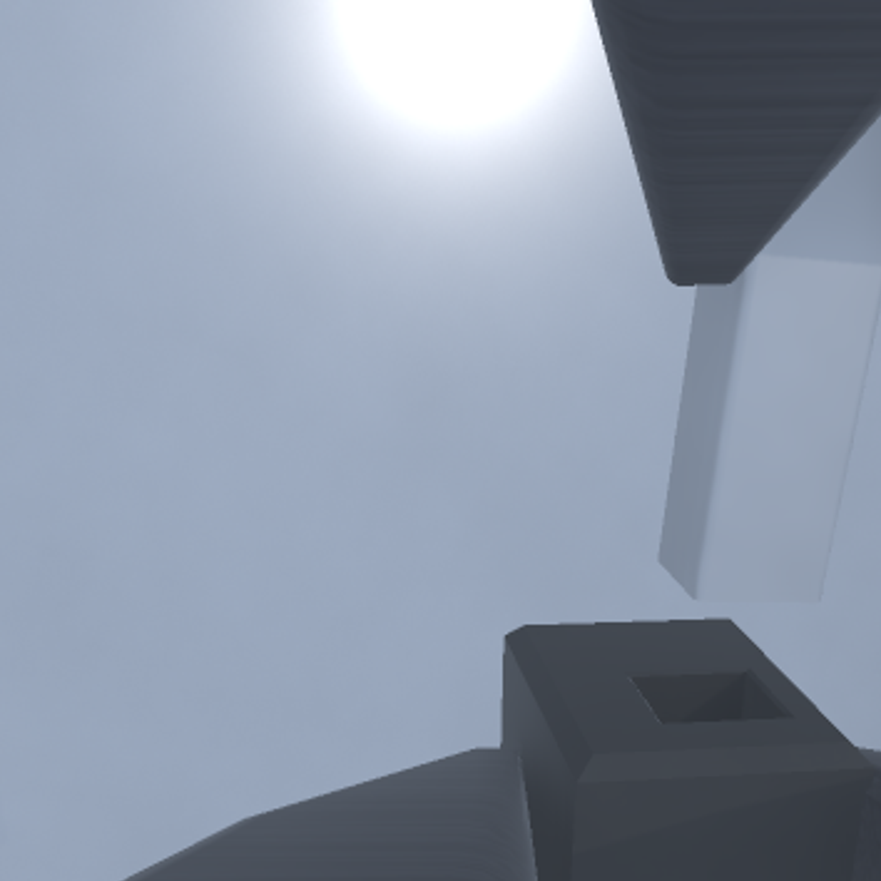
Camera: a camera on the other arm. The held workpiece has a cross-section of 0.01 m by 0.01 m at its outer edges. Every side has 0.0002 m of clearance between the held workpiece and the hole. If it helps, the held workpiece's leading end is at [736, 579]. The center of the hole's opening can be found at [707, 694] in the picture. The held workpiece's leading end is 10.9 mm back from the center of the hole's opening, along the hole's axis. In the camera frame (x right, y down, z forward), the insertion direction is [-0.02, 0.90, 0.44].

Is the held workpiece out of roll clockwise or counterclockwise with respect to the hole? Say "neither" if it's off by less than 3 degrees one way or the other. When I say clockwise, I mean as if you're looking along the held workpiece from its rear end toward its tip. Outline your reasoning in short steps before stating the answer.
Across its tip, its midline runs from [674, 578] to [798, 580]
Matched to the hole, that would run from [673, 578] to [798, 581]
So it's rolled about 1° counterclockwise
Answer: neither
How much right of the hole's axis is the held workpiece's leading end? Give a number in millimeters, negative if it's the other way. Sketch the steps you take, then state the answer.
Tip at [736, 579], hole at [707, 694]
Gap along the axis ≈ 10.9 mm
Pushed straight in, it lands at [722, 711]
Its miss has a component of 17.2 px right
Scale that way ≈ 12.48 px/mm
Offset = 17.2 / 12.48 = 1.4 mm
Answer: +1.4
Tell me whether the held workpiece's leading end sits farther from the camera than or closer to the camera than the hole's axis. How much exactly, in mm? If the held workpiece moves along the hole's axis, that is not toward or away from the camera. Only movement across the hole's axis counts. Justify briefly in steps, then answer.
Tip at [736, 579], hole at [707, 694]
Gap along the axis ≈ 10.9 mm
Pushed straight in, it lands at [722, 711]
Its miss has a component of 15.4 px closer to the camera
Scale that way ≈ 4.65 px/mm
Offset = 15.4 / 4.65 = 3.3 mm
Answer: closer, 3.3 mm
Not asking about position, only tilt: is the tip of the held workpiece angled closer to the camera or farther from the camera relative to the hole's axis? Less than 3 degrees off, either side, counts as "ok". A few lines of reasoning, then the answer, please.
Tip at [736, 579]
20 mm back along its center line: [784, 304]
If it were straight, that would be at [766, 302]
The difference has a component of 0.2 px closer to the camera
At about 1.54 px/mm, that's 0.2 / 1.54 = 0.1 mm
Its rear end leans asin(0.1 / 20) = 0° that way
Answer: ok
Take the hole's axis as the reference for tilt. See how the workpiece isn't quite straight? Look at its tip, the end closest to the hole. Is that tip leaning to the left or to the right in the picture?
Left
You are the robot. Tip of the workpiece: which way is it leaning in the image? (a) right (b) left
b
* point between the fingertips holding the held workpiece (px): [799, 193]
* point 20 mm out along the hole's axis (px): [731, 449]
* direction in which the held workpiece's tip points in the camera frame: [-0.07, 0.89, 0.46]
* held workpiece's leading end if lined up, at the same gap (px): [720, 566]
